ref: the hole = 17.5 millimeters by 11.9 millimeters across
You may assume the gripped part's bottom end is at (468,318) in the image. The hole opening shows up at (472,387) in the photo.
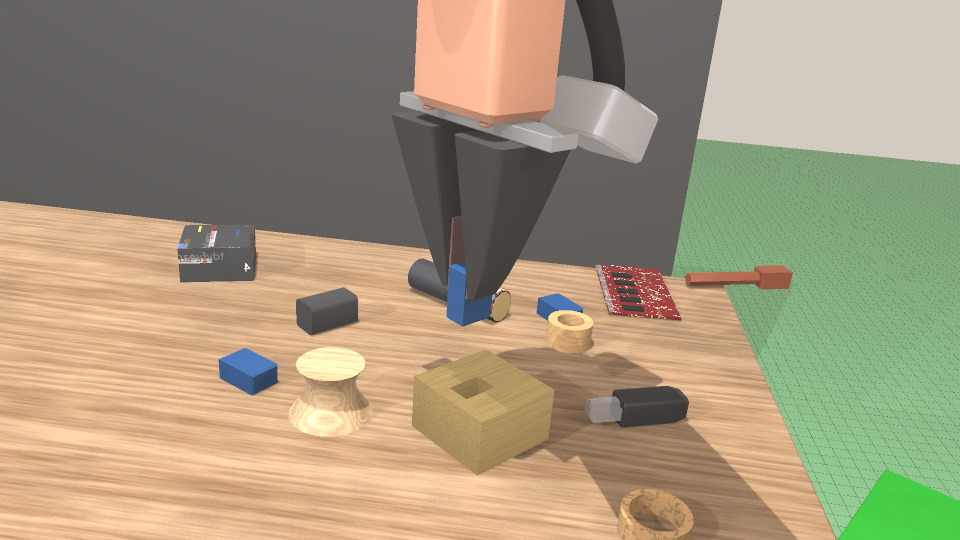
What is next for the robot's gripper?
Shift the gripped part 4 mm right and 7 mm toward the camera. Then push it straight in.
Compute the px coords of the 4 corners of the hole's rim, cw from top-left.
(449,387), (477,376), (494,387), (466,399)
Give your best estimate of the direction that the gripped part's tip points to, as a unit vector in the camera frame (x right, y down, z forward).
[-0.07, 0.92, 0.38]
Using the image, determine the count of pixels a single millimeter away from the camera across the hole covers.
1.1
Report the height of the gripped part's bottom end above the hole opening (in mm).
32
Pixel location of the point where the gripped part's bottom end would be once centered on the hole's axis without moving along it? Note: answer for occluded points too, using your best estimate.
(477,325)
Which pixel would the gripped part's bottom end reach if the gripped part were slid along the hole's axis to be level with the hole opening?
(463,379)
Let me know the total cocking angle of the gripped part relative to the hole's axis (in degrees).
0.0
